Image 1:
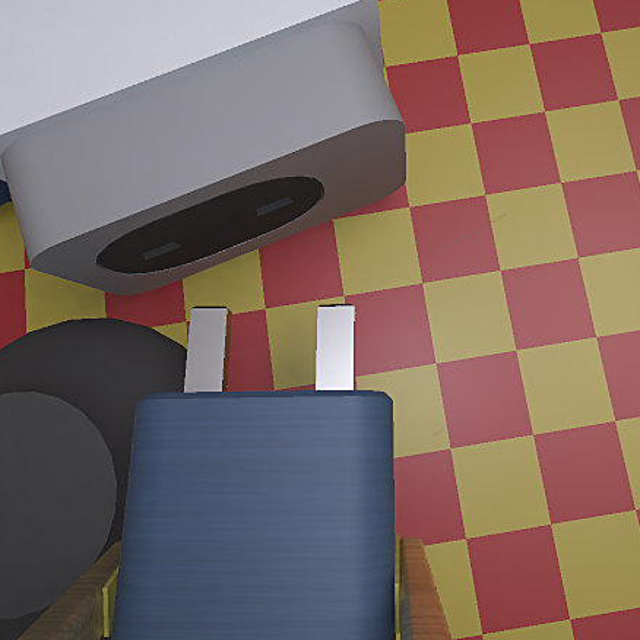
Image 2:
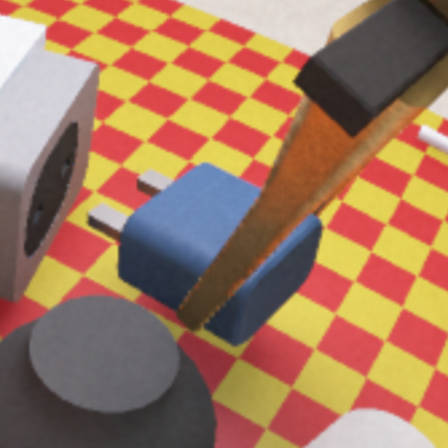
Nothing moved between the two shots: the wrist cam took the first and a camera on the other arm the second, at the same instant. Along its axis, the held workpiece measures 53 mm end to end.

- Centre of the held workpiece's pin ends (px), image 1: [274, 306]
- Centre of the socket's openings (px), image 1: [216, 228]
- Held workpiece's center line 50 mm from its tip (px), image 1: [260, 632]
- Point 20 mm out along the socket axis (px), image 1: [252, 331]
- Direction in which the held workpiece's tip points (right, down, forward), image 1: [-0.01, -0.94, 0.35]
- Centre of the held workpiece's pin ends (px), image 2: [118, 195]
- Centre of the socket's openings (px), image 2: [52, 188]
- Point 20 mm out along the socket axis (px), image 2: [121, 209]
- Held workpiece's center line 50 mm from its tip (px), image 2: [272, 277]
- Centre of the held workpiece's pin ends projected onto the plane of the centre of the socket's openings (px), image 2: [59, 177]
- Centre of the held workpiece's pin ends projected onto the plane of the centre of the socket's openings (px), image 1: [242, 217]
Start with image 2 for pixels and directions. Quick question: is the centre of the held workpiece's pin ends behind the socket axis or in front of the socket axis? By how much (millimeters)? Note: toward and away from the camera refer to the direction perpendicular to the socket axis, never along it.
Behind, 3.6 mm
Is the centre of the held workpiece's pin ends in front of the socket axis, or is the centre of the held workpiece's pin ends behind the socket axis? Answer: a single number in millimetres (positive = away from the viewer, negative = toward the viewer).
3.6
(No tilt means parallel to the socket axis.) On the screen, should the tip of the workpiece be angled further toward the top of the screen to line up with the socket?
No
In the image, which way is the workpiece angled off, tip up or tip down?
Tip up
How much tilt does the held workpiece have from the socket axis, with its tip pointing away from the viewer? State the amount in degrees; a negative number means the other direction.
20
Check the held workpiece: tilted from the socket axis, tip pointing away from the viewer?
Yes
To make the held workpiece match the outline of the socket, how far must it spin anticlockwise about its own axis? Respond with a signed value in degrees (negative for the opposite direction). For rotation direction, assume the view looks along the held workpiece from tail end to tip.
2
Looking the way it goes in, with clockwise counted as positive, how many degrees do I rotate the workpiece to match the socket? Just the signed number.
-2
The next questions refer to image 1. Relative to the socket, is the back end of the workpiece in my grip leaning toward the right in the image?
No
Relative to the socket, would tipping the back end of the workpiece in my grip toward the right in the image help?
Yes
